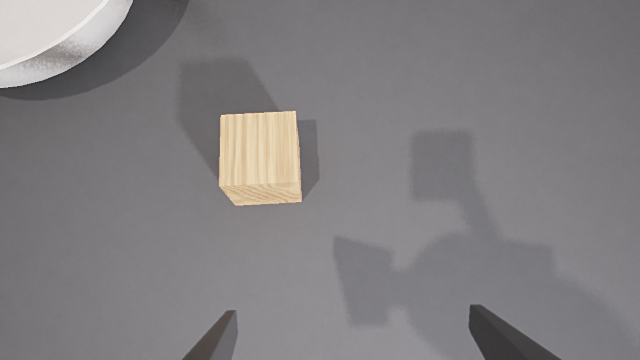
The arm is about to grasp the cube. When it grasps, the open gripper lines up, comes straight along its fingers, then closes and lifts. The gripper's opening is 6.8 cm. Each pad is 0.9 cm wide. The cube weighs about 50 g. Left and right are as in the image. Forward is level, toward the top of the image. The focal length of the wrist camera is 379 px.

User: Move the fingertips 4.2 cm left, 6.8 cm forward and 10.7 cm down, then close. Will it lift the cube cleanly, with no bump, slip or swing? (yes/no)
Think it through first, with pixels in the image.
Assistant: Open fingertips: (211, 195) and (321, 193)
Their height above the table: 1.7 cm
Way in: clear.
The fingers overlap it by 1.2 cm from their tips.
Width at the pads: 4.3 cm
Once gripped, the pads press on it head-on.
Weight: about 50 g
Center of mass: (263, 161)
The pads can hold that.
Answer: yes

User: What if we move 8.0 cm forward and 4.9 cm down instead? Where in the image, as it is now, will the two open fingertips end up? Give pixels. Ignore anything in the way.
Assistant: (269, 140) and (410, 137)

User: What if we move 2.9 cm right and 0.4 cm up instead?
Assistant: (337, 321) and (577, 316)
